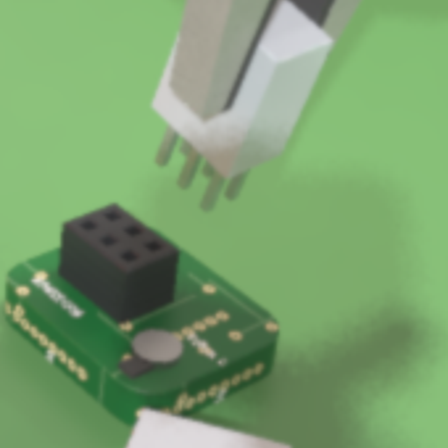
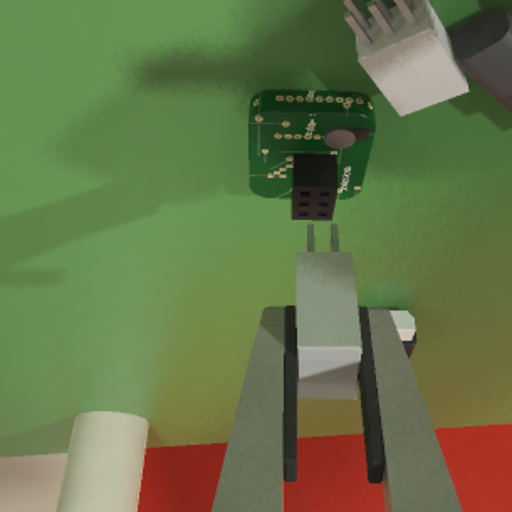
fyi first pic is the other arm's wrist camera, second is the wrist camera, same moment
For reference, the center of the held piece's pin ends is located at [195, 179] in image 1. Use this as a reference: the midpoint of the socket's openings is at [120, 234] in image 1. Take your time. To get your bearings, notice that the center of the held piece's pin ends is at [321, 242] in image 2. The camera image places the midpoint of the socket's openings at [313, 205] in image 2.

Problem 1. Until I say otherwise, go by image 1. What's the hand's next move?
Tilt the held piece's back end 11.0 deg left and 10.1 deg farther from the camera, pivoting on its tip. Roll it 2.9 deg clockwise, as seen from its back end. Move the held piece 10.4 mm left and 10.7 mm farther from the camera. Then guide it straight in.

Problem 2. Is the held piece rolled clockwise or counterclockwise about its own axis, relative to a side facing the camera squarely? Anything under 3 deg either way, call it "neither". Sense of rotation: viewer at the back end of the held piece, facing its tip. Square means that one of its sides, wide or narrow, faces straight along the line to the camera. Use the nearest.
Clockwise
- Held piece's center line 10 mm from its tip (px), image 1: [215, 130]
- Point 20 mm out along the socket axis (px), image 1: [132, 127]
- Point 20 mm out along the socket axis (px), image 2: [315, 277]
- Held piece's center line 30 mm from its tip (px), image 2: [327, 366]
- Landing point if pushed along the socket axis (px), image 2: [319, 172]
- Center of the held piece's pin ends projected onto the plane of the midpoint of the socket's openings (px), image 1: [181, 281]

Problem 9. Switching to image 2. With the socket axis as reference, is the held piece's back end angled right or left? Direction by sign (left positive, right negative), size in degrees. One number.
-0.5
